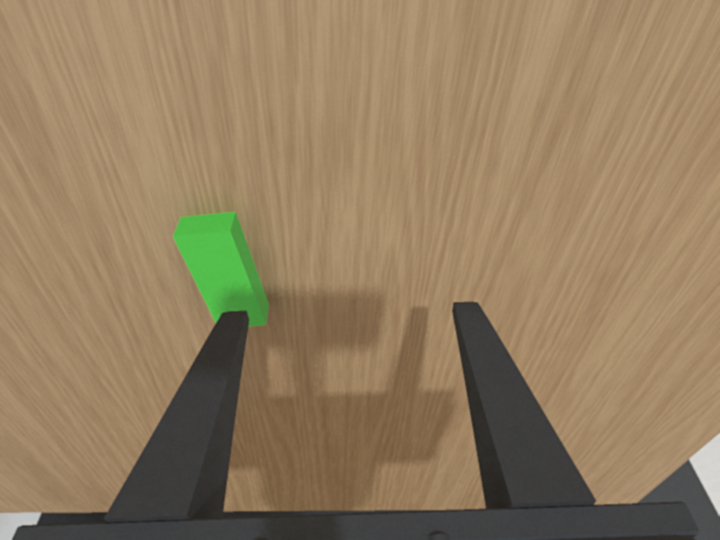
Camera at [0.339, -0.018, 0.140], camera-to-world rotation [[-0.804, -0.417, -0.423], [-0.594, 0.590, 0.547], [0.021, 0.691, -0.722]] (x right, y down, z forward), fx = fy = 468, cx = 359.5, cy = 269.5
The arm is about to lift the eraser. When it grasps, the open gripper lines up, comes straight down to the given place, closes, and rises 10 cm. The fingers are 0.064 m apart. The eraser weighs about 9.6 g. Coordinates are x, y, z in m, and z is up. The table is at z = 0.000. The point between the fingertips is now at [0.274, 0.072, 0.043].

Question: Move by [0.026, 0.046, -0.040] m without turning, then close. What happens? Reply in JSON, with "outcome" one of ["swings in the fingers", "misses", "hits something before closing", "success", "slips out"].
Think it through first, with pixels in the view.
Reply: Open fingertips: [151, 276] and [309, 269]
Their height above the table: 0.003 m
Way in: clear.
The fingers overlap it by 0.009 m from their tips.
Width at the pads: 0.020 m
Once gripped, the pads press on it head-on.
Weight: about 9.6 g
Center of mass: [226, 274], 0.002 m horizontally from the middle of where it's gripped
The pads can hold that.
Answer: {"outcome": "success"}
